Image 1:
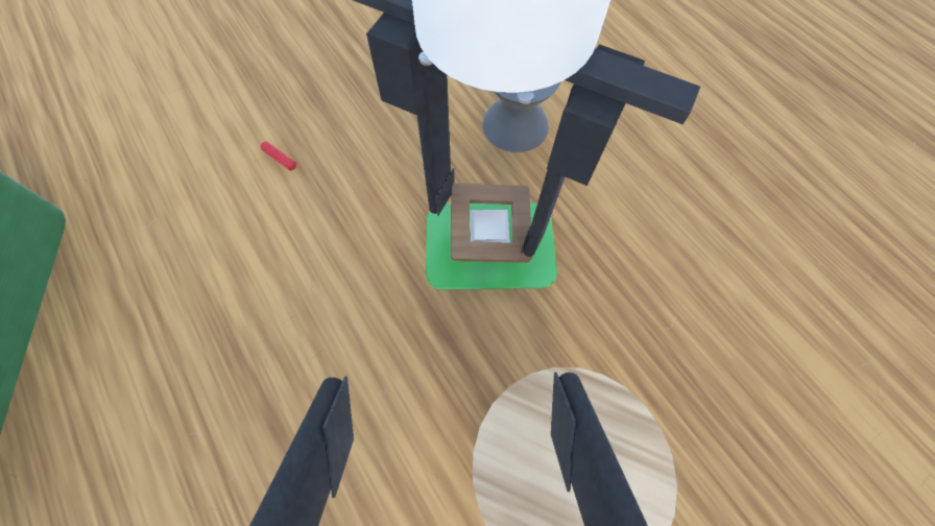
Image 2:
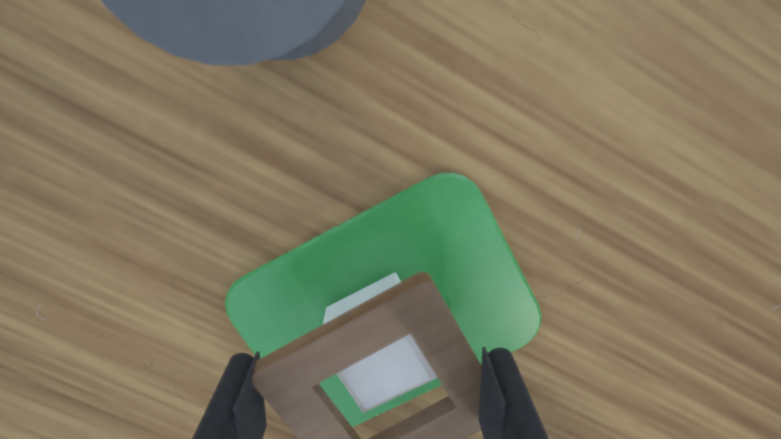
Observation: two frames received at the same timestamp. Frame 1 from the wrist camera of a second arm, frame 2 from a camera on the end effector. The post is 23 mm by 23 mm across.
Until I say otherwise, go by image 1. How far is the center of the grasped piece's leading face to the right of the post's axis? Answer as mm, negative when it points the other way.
0.2

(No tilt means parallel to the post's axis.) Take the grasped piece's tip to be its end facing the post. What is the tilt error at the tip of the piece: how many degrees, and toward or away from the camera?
6° away from the camera

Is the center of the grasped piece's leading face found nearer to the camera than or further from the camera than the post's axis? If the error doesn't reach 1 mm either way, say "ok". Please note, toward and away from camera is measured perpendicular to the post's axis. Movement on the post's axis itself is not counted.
nearer

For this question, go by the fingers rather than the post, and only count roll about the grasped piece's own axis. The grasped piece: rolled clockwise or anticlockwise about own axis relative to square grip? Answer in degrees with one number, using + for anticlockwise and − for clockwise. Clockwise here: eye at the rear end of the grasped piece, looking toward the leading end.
27

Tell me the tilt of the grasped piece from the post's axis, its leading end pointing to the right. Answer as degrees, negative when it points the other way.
-6

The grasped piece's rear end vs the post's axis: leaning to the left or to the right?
right

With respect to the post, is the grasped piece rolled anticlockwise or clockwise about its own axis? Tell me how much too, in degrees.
1° clockwise
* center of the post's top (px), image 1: (489, 224)
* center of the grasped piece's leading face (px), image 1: (490, 224)
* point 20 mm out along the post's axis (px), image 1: (491, 208)
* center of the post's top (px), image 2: (379, 366)
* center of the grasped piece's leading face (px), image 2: (383, 384)
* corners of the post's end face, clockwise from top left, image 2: (328, 353), (394, 320), (430, 378), (365, 409)
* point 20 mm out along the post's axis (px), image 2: (380, 418)
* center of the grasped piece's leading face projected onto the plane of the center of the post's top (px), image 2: (383, 372)
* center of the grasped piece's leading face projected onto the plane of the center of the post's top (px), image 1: (489, 228)
